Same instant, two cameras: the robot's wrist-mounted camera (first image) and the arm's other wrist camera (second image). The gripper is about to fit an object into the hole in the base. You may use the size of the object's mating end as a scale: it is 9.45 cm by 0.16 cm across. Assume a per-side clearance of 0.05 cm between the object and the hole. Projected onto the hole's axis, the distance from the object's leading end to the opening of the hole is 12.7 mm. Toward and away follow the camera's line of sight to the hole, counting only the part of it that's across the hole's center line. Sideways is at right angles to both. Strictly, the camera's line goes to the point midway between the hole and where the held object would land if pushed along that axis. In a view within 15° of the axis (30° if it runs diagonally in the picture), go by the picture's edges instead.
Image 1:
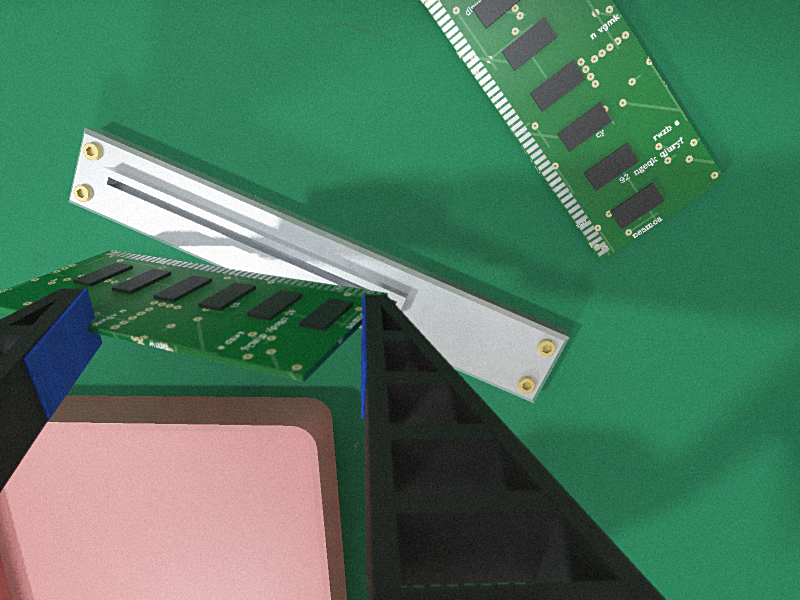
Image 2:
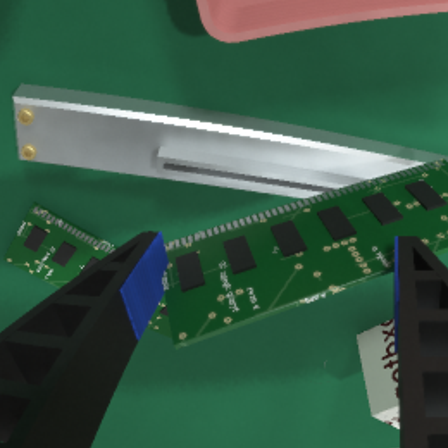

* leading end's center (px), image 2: (308, 199)
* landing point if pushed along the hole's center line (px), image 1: (252, 262)
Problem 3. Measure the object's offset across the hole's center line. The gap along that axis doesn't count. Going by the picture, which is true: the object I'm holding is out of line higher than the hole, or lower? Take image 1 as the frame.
lower
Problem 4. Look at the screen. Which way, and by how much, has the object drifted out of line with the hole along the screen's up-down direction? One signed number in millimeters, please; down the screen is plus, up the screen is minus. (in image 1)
+5.5 mm
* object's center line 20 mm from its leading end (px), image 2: (331, 235)
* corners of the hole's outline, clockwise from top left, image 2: (168, 163), (433, 204), (430, 209), (167, 169)
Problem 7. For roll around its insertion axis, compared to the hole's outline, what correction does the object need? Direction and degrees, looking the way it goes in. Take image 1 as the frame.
Clockwise 21°
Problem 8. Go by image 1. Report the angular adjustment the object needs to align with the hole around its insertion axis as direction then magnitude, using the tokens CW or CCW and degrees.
CW 21
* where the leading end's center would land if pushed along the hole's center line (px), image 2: (305, 172)
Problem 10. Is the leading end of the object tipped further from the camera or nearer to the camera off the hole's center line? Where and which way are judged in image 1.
nearer
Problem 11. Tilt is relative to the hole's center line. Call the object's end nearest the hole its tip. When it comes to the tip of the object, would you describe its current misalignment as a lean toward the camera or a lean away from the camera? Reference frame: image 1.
Toward
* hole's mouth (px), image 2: (307, 187)
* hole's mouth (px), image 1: (251, 242)
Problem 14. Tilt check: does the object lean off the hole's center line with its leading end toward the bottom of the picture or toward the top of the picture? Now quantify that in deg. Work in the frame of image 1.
2° up
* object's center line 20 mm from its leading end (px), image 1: (184, 299)
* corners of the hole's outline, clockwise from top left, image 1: (112, 178), (392, 299), (389, 306), (111, 186)
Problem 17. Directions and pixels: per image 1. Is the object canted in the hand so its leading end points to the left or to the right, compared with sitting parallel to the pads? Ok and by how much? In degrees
26° right
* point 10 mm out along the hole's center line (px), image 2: (309, 208)
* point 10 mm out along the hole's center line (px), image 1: (238, 248)
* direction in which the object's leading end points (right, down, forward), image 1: [0.37, -0.39, 0.84]
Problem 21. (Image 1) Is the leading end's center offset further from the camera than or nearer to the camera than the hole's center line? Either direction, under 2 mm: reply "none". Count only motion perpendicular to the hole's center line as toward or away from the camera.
further
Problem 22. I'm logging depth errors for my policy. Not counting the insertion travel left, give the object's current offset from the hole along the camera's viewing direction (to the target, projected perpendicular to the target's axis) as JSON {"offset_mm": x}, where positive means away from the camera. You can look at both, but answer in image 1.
{"offset_mm": 2.8}
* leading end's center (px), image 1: (235, 271)
